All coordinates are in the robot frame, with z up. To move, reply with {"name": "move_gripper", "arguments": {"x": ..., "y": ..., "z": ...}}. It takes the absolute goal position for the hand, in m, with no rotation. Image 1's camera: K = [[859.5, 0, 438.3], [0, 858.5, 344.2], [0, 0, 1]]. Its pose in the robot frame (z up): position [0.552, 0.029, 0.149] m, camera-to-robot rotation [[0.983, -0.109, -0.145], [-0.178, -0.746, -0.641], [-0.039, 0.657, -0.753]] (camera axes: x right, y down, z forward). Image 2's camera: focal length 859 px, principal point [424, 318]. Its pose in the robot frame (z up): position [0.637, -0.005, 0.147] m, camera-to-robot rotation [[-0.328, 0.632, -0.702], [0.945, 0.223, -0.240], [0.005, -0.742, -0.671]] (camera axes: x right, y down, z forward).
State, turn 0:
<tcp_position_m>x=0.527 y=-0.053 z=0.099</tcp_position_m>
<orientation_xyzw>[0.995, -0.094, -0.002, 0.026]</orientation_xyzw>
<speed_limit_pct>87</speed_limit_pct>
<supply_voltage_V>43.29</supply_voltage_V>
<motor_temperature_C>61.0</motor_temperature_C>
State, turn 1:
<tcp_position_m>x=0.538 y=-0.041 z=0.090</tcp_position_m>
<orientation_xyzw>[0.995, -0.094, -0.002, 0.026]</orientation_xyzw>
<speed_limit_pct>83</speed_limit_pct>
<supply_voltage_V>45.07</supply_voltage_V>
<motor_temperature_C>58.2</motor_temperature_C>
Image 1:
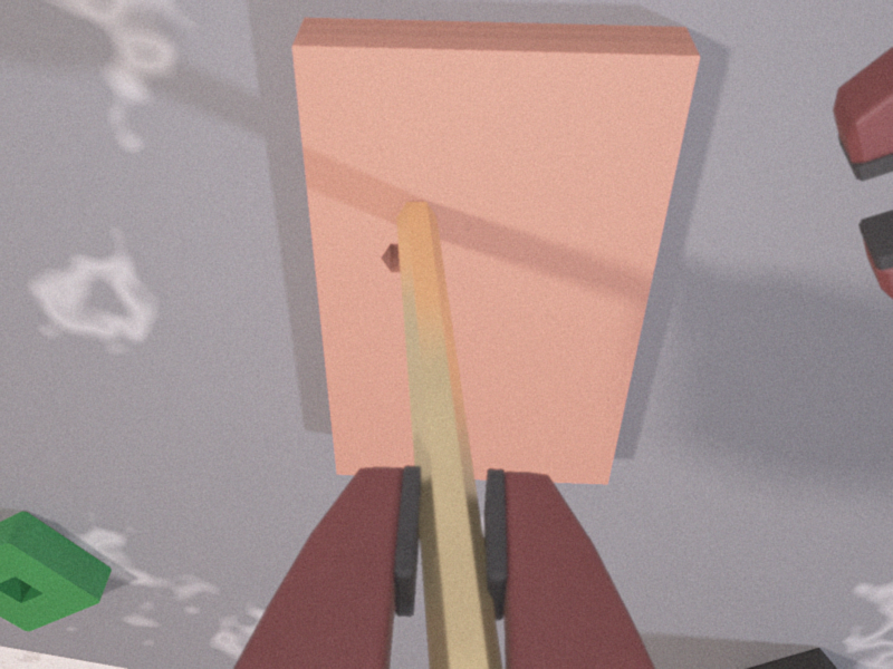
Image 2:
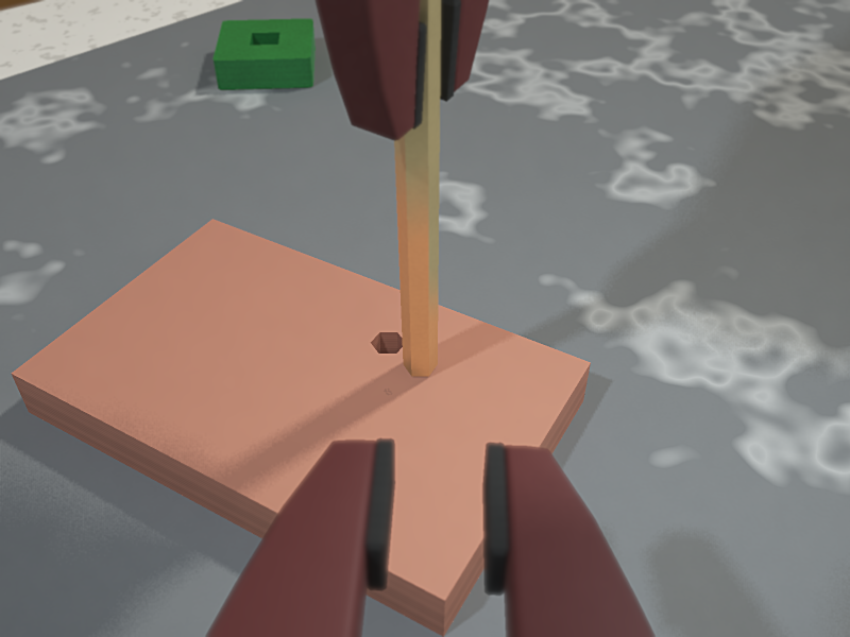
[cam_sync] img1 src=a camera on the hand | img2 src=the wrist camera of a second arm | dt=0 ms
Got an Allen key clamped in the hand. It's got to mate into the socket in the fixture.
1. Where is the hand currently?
x=0.538 y=-0.041 z=0.090
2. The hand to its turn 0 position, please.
{"name": "move_gripper", "arguments": {"x": 0.527, "y": -0.053, "z": 0.099}}
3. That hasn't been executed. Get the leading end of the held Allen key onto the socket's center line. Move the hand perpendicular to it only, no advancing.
{"name": "move_gripper", "arguments": {"x": 0.534, "y": -0.049, "z": 0.090}}
